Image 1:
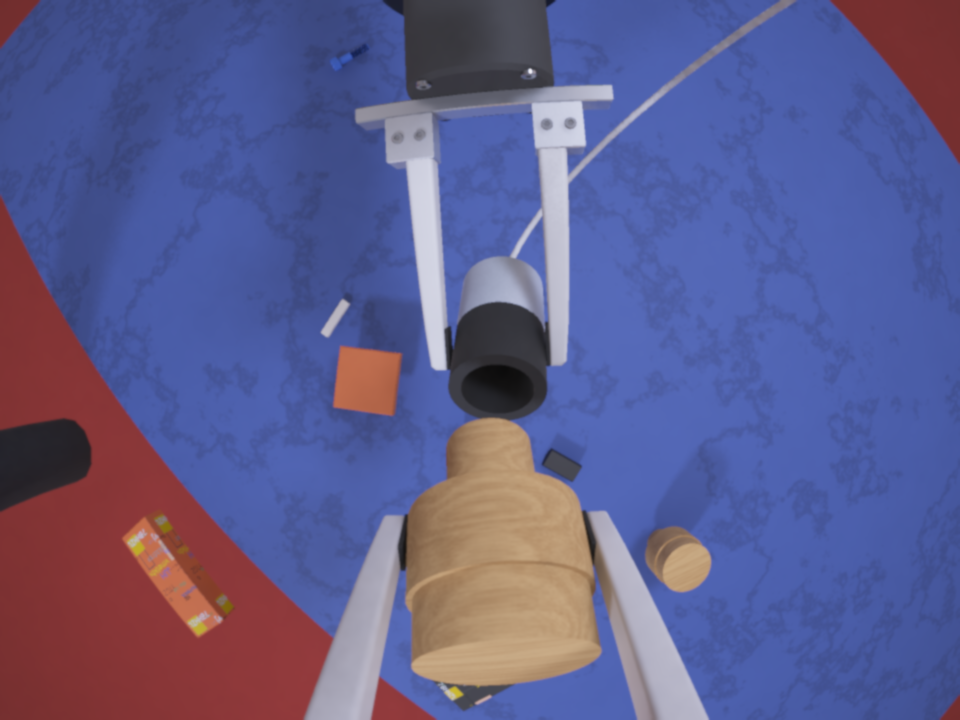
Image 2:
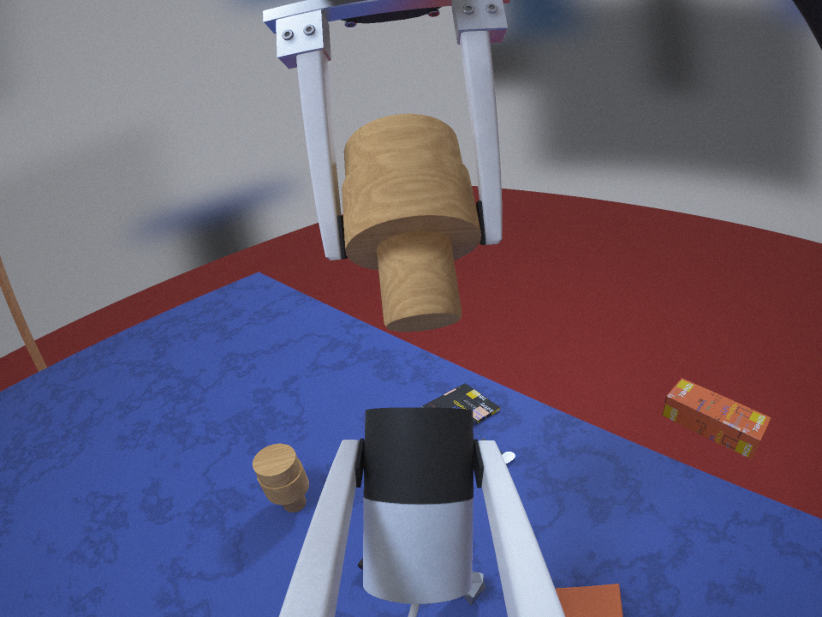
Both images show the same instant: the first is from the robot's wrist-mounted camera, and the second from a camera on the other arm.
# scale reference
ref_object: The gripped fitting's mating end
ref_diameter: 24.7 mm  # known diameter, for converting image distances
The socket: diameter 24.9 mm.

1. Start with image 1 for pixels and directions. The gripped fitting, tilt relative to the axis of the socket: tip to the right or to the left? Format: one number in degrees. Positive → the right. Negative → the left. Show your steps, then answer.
Tip at [488, 444]
50 mm back along its center line: [501, 604]
If it were straight, that would be at [476, 609]
The difference has a component of 24.5 px to the right
At about 4.2 px/mm, that's 24.5 / 4.2 = 5.8 mm
Its rear end leans asin(5.8 / 50) = 7° that way, so its tip points to the left
Final answer: -7
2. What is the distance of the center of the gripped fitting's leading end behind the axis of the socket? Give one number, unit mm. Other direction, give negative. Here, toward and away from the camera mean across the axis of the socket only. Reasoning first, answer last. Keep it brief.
Image 1: tip at [488, 444], socket at [497, 390]
Image 2: tip at [423, 323], socket at [419, 411]
Let g be the gap along the axis, d the offset away from image 1's camera, and s the offset to the right in image 1
s ≈ -2.0 mm
In image 1 it looks 16.2 mm out along the axis: 0.74 g + 0.67 d + 0.01 s = 16.2
In image 2 it looks 27.6 mm out along the axis: 1.0 g - 0.07 d - 0.01 s = 27.6
Solving: g = 27.2 mm, d = -5.8 mm
Final answer: -5.8
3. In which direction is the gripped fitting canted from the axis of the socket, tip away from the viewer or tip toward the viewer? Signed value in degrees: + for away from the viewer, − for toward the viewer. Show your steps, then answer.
Tip at [488, 444]
50 mm back along its center line: [501, 604]
If it were straight, that would be at [476, 609]
The difference has a component of 4.1 px toward the viewer
At about 1.2 px/mm, that's 4.1 / 1.2 = 3.4 mm
Its rear end leans asin(3.4 / 50) = 4° that way, so its tip points away from the viewer
Final answer: 4
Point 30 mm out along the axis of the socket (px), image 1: [493, 464]
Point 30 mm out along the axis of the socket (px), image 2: [419, 320]
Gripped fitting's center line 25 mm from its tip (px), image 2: [414, 249]
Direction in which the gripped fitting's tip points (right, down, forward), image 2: [0.12, 0.96, -0.25]
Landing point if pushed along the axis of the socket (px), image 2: [423, 410]
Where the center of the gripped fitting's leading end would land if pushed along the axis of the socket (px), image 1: [492, 377]
